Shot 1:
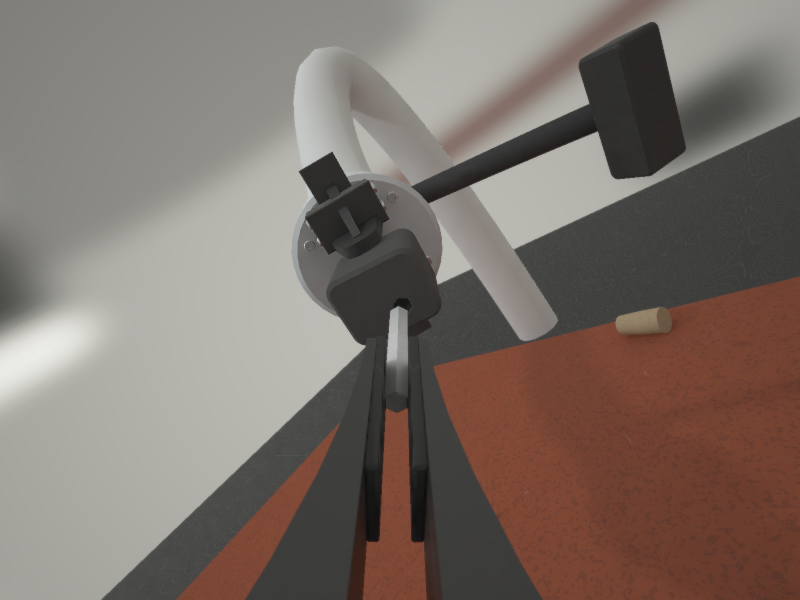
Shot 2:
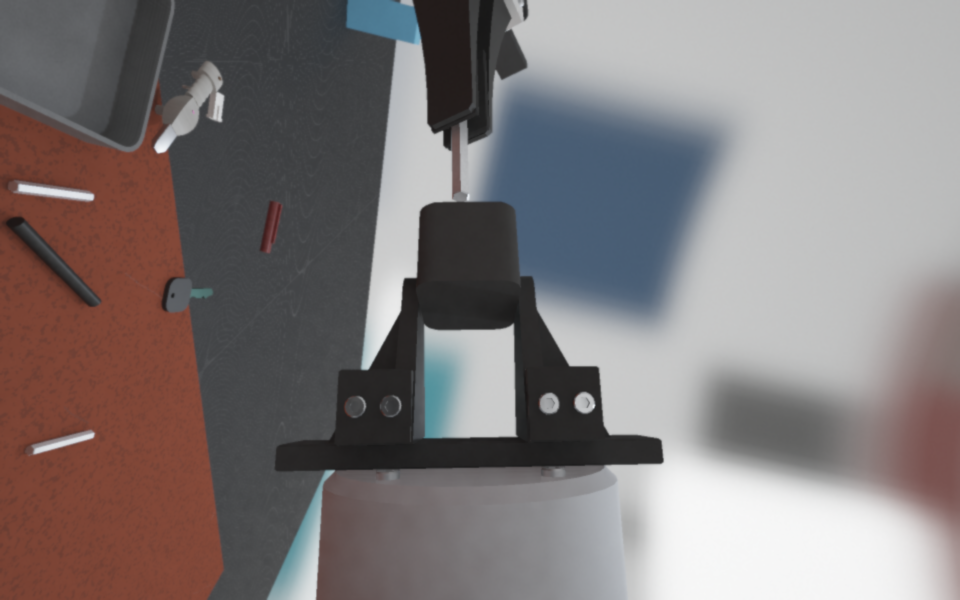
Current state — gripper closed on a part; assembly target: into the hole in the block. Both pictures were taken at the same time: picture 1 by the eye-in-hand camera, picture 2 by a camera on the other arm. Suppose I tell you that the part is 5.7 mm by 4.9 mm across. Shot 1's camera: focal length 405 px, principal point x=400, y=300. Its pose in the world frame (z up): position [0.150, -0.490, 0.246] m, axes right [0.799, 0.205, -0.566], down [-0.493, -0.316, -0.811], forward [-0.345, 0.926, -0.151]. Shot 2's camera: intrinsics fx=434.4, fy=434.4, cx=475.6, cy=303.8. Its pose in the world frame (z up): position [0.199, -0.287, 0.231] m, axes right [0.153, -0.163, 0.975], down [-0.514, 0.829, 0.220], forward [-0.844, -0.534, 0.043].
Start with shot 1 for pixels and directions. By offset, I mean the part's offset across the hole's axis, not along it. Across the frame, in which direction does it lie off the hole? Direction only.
left
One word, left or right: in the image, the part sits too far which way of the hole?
left
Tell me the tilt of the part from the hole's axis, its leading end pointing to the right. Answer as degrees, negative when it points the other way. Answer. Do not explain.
1
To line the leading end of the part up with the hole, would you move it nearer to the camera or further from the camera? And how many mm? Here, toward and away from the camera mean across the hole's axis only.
2.0 mm further
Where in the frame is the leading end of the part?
x=399, y=314
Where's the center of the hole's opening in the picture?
x=402, y=306
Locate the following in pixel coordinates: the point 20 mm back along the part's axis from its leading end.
x=397, y=351
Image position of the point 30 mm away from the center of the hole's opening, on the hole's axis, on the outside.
x=403, y=358
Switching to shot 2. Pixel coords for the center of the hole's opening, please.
x=452, y=224
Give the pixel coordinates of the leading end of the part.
x=460, y=197
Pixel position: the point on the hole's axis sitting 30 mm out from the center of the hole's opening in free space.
x=452, y=144
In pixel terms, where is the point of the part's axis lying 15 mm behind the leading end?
x=459, y=158
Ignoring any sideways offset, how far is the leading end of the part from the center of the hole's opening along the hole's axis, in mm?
9.7 mm
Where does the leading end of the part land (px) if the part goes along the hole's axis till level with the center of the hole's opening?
x=460, y=224
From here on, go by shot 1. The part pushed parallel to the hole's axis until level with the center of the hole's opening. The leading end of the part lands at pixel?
x=399, y=300
